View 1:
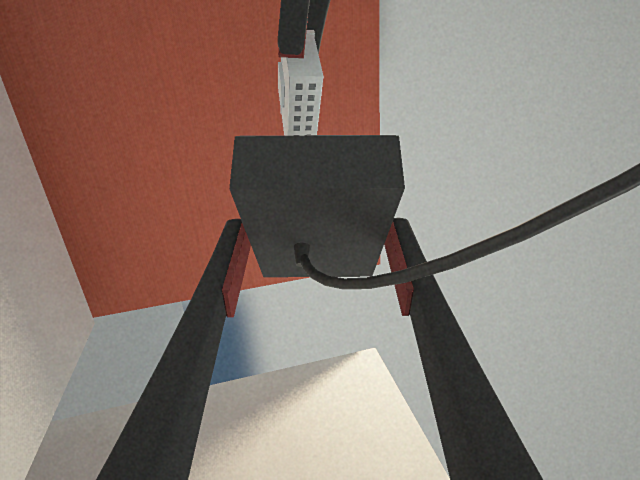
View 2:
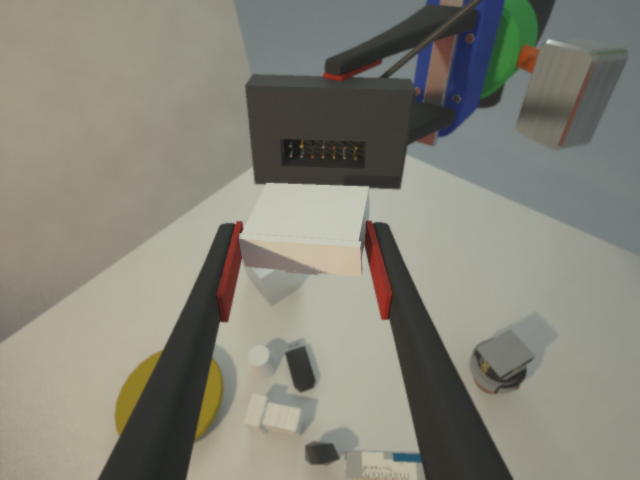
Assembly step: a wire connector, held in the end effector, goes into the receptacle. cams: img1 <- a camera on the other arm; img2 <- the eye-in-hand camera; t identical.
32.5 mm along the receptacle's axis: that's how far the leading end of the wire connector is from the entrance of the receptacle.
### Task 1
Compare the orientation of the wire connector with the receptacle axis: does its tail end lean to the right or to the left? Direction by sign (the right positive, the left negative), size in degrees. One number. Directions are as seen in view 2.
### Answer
-8

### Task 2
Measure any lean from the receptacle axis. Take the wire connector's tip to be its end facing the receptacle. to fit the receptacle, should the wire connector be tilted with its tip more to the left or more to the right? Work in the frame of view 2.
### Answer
left

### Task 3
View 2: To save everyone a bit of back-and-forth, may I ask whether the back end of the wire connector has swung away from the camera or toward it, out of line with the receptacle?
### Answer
Away

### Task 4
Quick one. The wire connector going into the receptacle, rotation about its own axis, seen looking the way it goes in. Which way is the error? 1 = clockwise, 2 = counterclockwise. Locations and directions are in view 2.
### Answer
2

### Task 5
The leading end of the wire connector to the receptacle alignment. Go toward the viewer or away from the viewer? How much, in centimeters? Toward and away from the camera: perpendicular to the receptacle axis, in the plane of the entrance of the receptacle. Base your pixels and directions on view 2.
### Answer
0.0 cm

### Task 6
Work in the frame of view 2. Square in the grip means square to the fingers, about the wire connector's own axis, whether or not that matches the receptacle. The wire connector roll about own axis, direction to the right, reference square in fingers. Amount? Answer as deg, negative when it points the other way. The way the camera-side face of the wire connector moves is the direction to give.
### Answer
-7
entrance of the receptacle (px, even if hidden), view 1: (302, 199)
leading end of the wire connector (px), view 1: (303, 118)
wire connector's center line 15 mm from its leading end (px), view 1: (298, 91)
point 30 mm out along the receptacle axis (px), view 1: (303, 124)
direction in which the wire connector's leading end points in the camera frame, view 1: [0.13, 0.83, -0.55]
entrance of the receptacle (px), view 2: (323, 154)
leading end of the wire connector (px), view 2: (318, 198)
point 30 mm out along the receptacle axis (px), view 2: (319, 194)
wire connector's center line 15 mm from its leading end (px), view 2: (308, 229)
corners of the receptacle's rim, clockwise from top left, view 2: (280, 138), (366, 141), (364, 168), (281, 165)
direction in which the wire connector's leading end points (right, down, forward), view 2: [0.20, -0.69, 0.70]
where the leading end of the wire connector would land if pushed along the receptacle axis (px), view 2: (322, 154)
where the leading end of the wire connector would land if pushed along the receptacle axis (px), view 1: (302, 199)

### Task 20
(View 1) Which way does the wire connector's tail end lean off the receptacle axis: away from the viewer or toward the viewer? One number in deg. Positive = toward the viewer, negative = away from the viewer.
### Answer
-9

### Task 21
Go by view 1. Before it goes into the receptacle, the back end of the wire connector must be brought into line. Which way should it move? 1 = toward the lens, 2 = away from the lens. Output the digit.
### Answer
1
